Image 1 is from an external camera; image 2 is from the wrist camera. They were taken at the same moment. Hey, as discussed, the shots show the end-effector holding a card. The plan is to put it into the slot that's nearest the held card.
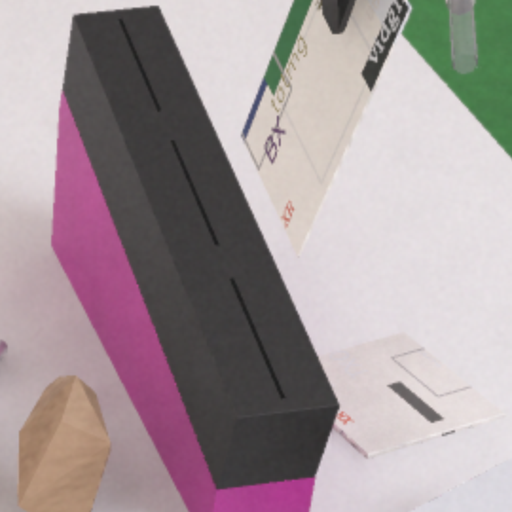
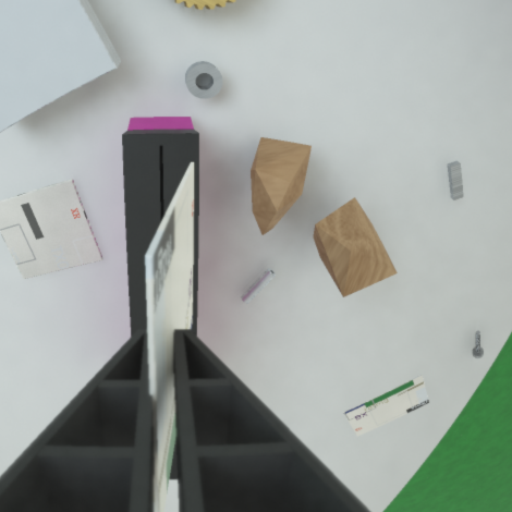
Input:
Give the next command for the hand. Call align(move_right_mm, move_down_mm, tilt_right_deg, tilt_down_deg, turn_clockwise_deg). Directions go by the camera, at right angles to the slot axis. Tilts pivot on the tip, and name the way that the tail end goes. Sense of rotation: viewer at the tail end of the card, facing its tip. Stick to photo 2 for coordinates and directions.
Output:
align(-9.2, 0.8, 7, 0, 0)
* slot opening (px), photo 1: [256, 336]
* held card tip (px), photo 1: [269, 194]
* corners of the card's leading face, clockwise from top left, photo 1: [241, 138], [244, 138], [298, 253], [295, 253]
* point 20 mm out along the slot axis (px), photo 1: [269, 293]
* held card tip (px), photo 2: [191, 246]
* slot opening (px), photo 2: [162, 205]
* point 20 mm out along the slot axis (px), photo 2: [162, 216]
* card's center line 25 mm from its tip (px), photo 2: [186, 276]
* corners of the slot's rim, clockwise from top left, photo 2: [159, 147], [162, 147], [164, 260], [161, 260]
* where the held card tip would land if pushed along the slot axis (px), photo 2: [182, 203]
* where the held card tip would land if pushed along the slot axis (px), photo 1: [229, 341]
